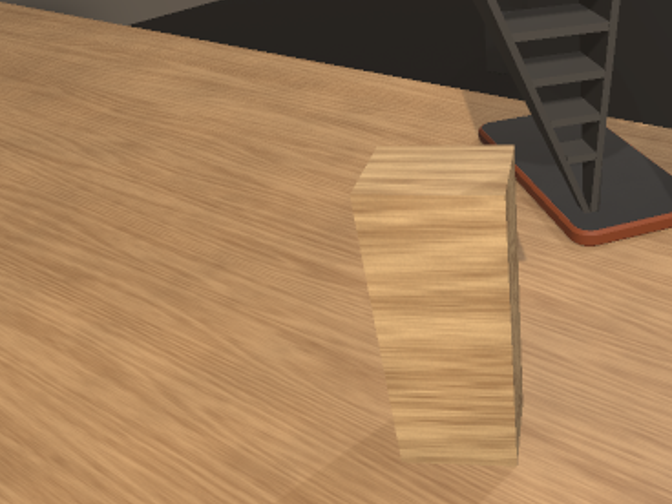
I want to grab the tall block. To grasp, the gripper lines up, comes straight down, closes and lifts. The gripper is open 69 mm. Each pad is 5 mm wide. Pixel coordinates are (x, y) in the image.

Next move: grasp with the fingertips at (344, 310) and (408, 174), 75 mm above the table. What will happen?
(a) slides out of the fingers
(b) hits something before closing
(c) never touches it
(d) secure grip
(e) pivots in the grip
d
